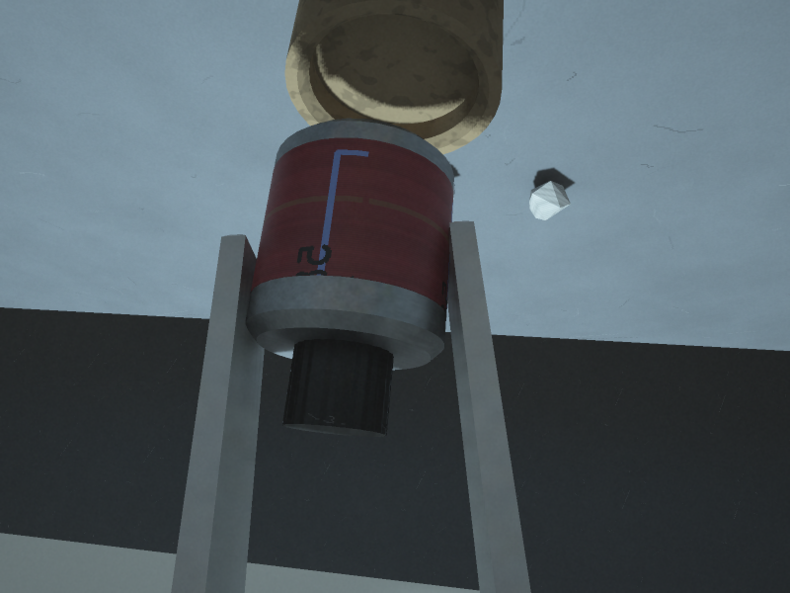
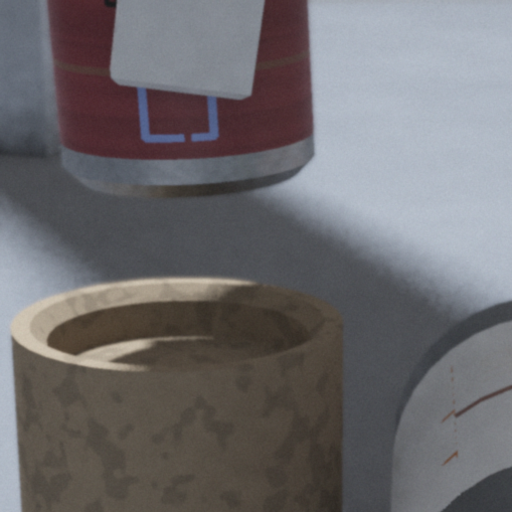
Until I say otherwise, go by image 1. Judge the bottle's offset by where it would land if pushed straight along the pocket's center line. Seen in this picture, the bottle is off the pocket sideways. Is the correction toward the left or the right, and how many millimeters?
Toward the right, 3.1 mm
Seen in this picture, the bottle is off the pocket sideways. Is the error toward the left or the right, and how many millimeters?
Toward the left, 3.1 mm
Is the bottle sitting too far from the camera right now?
No
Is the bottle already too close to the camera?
Yes
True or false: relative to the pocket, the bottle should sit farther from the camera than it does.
True
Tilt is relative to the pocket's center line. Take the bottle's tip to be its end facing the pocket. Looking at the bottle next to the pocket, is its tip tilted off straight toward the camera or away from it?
Its tip is tilted off toward the camera.
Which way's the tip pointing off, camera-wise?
Toward the camera.
